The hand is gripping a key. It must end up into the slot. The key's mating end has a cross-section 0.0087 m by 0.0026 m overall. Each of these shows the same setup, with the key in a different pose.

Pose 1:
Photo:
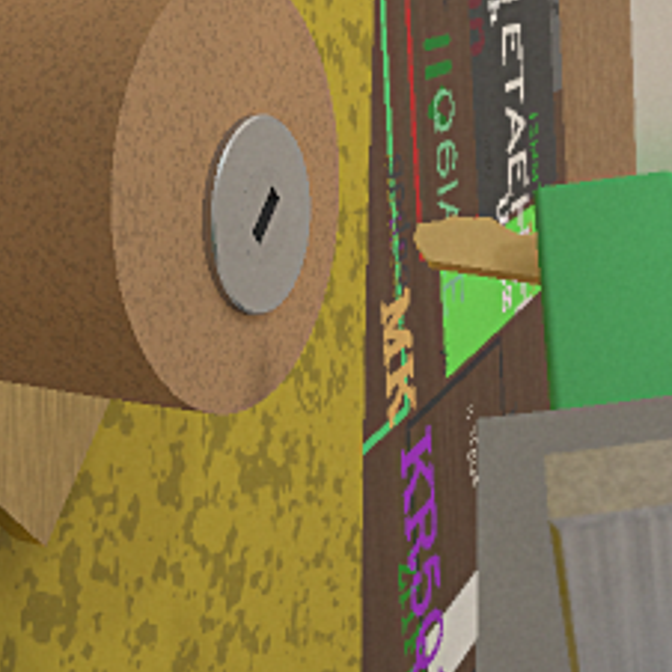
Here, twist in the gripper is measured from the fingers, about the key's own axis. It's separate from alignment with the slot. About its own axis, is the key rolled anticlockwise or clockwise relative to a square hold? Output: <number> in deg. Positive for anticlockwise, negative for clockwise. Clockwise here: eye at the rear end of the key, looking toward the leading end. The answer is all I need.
30

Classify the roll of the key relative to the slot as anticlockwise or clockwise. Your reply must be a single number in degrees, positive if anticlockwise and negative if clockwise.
8

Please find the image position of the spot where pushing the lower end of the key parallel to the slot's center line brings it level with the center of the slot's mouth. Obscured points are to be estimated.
(281, 229)

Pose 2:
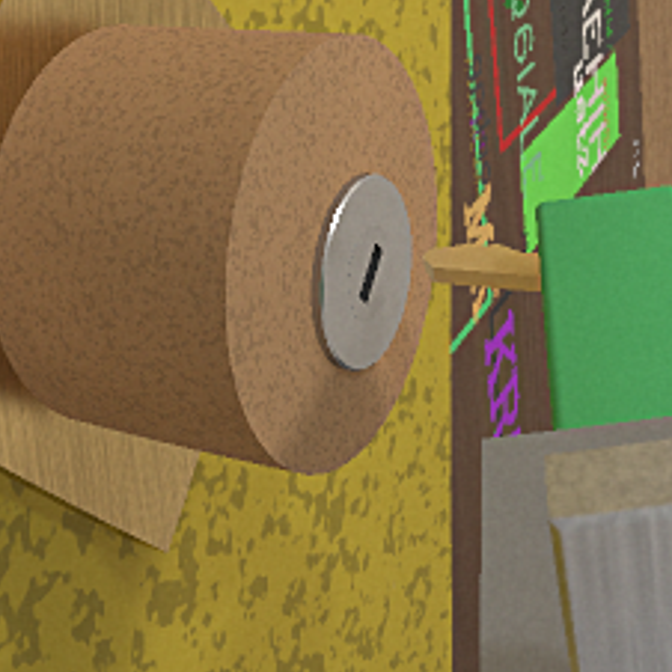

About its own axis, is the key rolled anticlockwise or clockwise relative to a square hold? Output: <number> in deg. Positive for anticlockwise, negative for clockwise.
-3

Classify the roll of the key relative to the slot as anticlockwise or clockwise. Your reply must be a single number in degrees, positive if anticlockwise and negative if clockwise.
-37

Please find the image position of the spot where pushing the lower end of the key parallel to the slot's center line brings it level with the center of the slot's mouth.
(378, 254)

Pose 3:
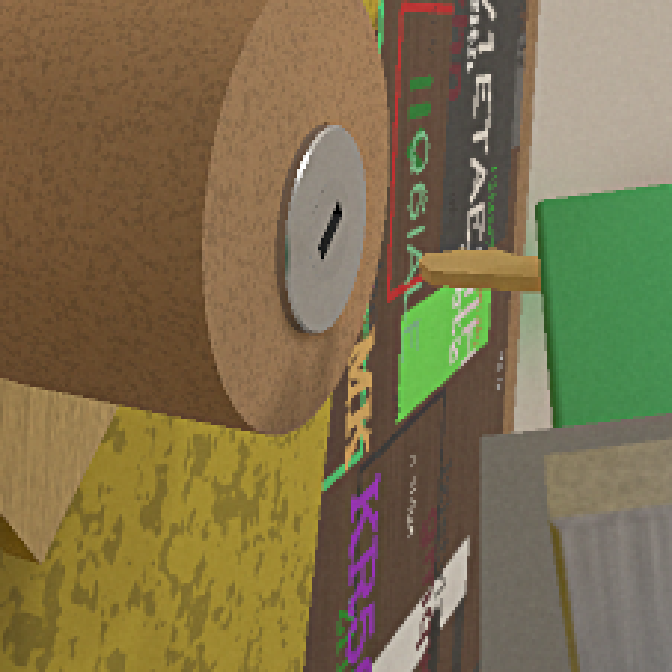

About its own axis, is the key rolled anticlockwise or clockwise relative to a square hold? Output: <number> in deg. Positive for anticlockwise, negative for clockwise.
-5

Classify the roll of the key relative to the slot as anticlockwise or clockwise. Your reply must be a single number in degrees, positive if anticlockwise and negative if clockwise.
-23

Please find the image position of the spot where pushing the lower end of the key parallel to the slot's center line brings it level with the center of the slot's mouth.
(354, 256)

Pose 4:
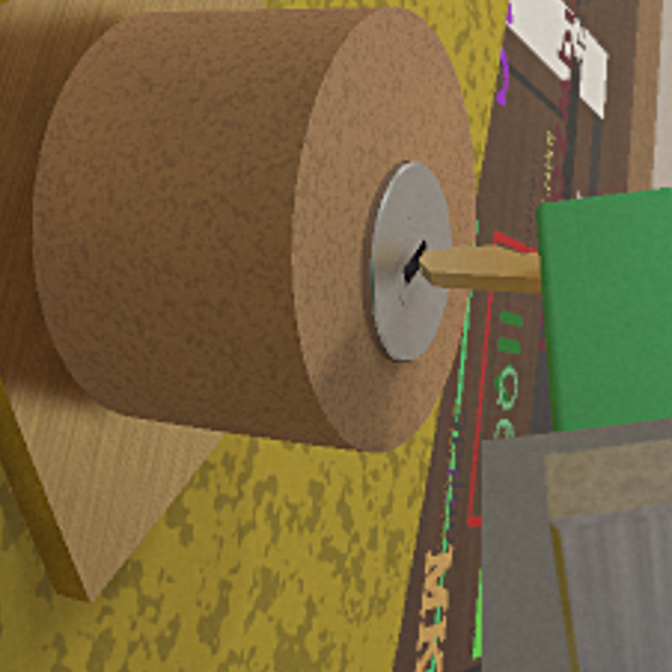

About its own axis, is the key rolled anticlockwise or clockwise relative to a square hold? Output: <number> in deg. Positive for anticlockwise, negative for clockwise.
0

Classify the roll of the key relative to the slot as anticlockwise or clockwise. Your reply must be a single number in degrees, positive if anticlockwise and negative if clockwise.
0

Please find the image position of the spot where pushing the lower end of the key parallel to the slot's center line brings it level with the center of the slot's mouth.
(415, 262)
